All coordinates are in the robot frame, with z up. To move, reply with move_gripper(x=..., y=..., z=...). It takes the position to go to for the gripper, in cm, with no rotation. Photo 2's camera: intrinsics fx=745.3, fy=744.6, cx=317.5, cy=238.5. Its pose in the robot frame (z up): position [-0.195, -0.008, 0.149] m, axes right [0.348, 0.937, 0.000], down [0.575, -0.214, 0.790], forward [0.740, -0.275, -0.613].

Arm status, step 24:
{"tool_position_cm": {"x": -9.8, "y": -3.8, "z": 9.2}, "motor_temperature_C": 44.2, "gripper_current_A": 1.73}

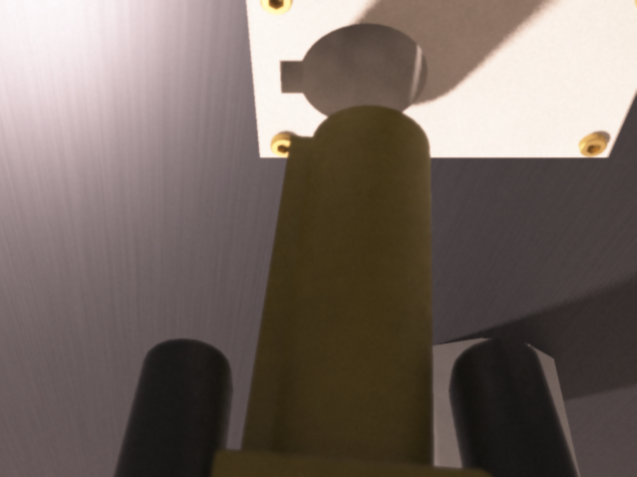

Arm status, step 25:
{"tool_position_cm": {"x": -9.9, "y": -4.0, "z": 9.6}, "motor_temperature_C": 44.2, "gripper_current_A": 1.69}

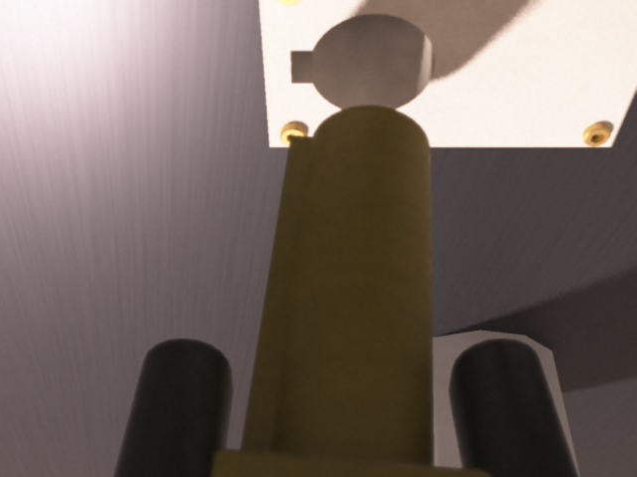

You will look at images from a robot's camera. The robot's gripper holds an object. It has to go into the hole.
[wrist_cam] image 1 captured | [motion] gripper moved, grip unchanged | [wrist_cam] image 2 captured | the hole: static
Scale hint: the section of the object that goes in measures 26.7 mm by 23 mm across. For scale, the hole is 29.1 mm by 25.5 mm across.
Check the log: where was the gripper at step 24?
{"x": -9.8, "y": -3.8, "z": 9.2}
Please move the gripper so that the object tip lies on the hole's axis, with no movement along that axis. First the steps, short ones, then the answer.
Now at {"x": -9.9, "y": -4.0, "z": 9.6}
Move by {"x": -0.4, "y": 0.3, "z": 0.0}
x: -9.9 - 0.4 = -10.3
y: -4.0 + 0.3 = -3.7
z: 9.6 + 0.0 = 9.6
Answer: move_gripper(x=-10.3, y=-3.7, z=9.6)
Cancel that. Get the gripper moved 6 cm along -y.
move_gripper(x=-9.9, y=-10.0, z=9.6)
